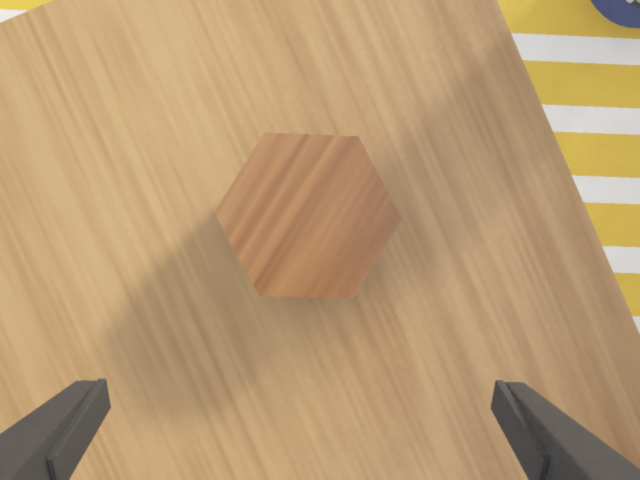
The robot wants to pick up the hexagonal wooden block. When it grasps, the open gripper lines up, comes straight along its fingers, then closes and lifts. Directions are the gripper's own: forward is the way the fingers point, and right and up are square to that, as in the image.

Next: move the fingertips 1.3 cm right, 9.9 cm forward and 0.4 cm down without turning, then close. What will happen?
A finger hits the hexagonal wooden block on the way in.
